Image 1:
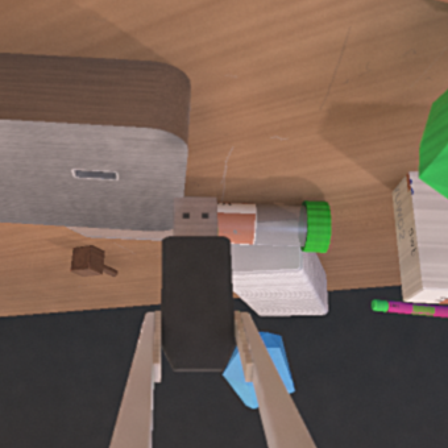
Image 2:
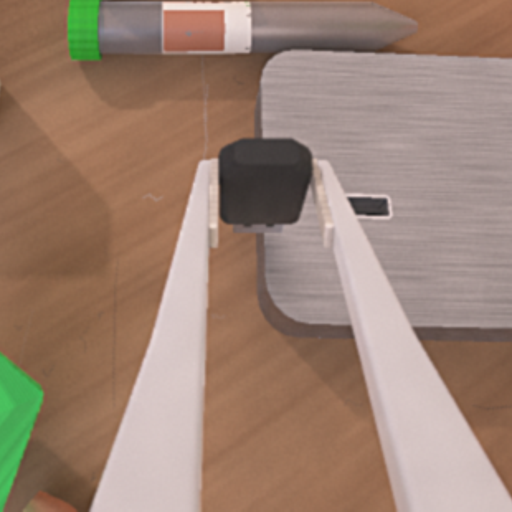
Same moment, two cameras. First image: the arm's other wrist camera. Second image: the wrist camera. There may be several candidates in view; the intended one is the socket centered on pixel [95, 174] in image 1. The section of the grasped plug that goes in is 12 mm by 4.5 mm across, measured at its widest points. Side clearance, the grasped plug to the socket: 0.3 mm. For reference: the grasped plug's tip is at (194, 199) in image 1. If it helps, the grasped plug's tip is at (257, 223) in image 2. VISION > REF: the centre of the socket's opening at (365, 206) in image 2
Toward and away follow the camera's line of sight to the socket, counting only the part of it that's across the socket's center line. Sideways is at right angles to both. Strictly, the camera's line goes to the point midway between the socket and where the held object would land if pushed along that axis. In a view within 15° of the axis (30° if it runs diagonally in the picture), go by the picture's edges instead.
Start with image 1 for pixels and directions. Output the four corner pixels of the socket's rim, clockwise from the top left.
(73, 169), (115, 172), (117, 179), (75, 177)
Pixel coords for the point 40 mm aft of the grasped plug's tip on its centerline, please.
(198, 345)
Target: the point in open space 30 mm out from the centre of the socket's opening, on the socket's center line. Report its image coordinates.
(83, 271)
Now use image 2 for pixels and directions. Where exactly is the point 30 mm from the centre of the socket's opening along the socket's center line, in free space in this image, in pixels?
(395, 164)
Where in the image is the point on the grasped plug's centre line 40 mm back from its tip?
(265, 162)
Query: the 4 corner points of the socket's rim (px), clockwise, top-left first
(340, 196), (387, 197), (390, 216), (342, 215)
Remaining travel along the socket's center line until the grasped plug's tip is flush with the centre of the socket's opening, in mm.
9.9 mm
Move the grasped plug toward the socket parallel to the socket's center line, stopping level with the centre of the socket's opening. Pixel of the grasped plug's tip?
(253, 235)
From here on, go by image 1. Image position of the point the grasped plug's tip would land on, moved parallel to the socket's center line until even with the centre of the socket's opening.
(196, 168)
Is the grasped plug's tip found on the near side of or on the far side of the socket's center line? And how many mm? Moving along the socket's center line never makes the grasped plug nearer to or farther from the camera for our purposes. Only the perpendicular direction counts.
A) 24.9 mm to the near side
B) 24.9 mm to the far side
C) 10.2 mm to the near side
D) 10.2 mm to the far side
C
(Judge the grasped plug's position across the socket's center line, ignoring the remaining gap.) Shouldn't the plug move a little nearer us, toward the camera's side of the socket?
No
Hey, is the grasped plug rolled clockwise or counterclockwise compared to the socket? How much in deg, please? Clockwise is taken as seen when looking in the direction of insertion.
Counterclockwise, 0.6 deg
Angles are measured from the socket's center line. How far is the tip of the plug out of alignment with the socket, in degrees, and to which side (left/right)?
3.4 degrees, left
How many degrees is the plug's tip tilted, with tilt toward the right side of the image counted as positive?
-3.4°
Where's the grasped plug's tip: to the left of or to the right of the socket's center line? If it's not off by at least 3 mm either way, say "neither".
Right
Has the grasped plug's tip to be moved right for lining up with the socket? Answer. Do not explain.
No
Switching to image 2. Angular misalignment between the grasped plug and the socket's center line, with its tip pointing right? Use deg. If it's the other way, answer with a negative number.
3.0
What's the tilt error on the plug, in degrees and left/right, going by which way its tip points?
3.0° right
